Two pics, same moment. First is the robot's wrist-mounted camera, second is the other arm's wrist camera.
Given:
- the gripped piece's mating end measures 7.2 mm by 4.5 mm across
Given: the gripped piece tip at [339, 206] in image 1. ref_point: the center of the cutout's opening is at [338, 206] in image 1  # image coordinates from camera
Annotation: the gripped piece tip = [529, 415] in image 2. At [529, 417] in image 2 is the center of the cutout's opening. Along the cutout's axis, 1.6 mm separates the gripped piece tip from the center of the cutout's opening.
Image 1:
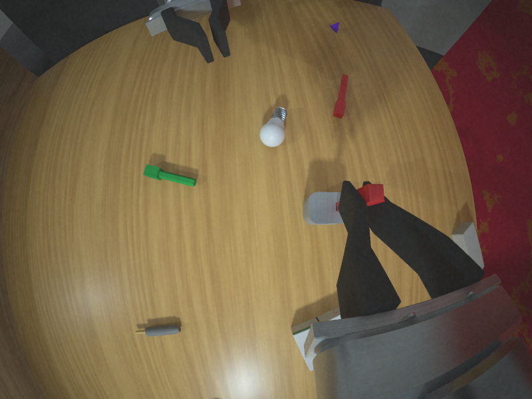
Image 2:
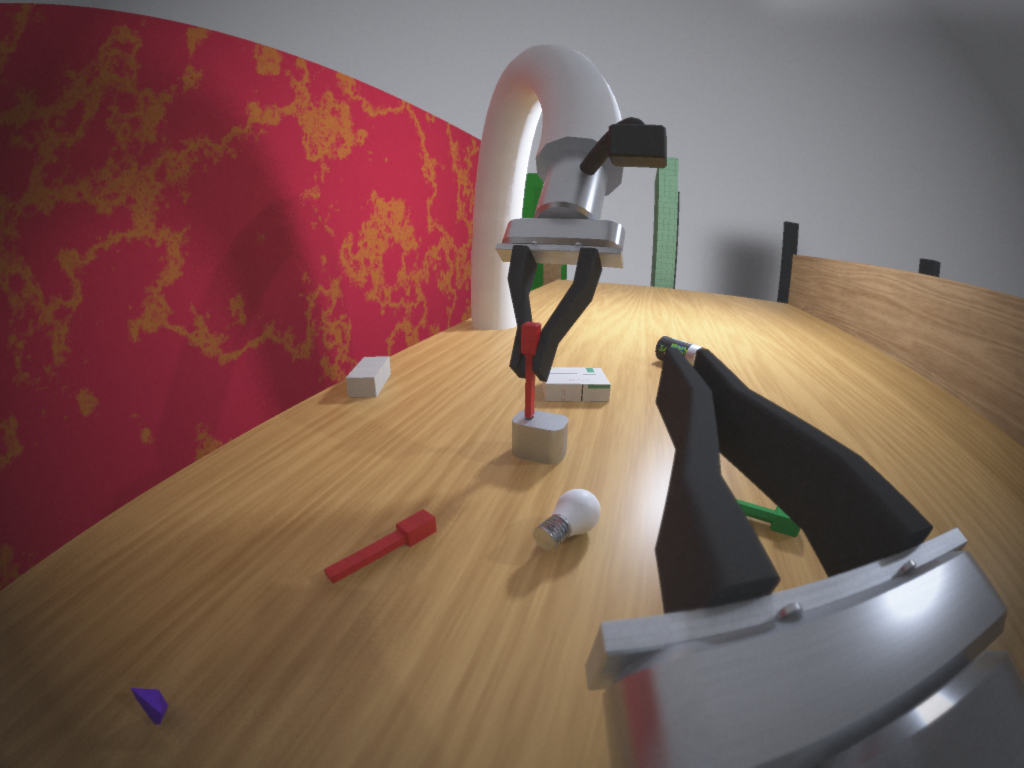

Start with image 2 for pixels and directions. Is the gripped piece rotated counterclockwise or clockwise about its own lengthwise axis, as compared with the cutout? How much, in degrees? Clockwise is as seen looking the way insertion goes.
Unclear from this view: probably between 10 degrees clockwise and 18 degrees counterclockwise. I'd look again from closer, or from another side.

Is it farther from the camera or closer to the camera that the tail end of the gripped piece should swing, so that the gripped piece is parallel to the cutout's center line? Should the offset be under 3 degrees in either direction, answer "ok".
ok

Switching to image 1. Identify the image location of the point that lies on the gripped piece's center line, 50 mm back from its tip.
[365, 196]

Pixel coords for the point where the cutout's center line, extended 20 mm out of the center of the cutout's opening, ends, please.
[347, 203]

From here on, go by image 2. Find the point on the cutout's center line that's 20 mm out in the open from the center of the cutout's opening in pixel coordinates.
[530, 391]

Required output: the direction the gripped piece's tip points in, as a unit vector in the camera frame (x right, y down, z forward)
[-0.01, 0.94, 0.35]

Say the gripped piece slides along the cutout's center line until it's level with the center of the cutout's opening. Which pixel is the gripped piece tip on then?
[529, 417]

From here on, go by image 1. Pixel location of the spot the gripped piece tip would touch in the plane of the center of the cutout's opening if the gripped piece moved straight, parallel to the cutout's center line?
[338, 206]
